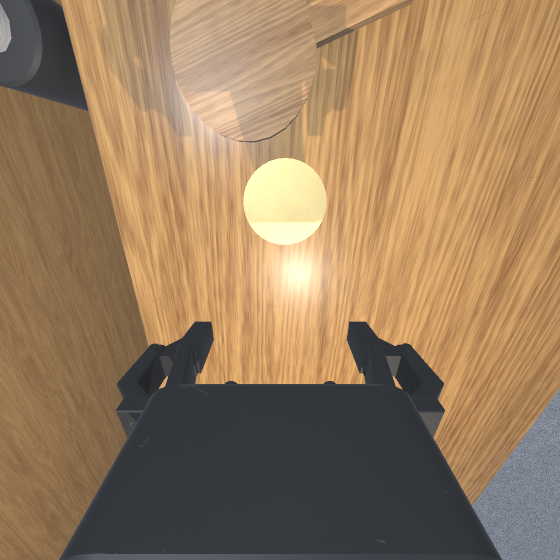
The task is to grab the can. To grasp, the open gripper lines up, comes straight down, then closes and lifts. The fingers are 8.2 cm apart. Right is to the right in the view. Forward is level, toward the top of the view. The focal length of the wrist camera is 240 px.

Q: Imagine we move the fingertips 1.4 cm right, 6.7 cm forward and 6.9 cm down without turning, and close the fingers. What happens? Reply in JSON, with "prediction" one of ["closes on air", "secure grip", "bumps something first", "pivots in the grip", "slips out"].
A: {"prediction": "secure grip"}
